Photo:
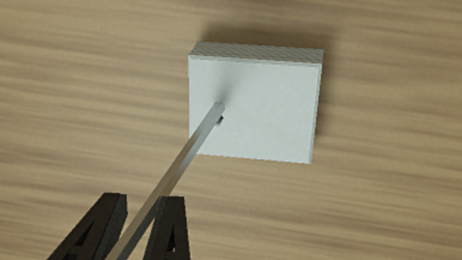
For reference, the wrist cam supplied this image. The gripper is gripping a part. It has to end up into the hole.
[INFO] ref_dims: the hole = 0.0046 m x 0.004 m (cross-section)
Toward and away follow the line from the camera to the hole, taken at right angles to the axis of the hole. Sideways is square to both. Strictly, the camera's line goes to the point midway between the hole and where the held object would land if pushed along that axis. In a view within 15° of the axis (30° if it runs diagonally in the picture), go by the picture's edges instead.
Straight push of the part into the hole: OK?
Not yet. Tilt the part's tail end 4.7° to the right and 2.8° nearer to the camera, pivoting on its leading end. Move the part 0.004 m further from the camera. Then push it straight in.
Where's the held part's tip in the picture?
(218,107)
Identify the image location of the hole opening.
(215,118)
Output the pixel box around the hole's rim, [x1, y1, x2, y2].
[208, 111, 223, 124]
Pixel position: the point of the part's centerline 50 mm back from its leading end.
(163,189)
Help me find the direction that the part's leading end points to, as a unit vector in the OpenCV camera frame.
[0.27, -0.56, 0.78]
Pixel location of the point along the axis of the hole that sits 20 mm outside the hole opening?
(203,146)
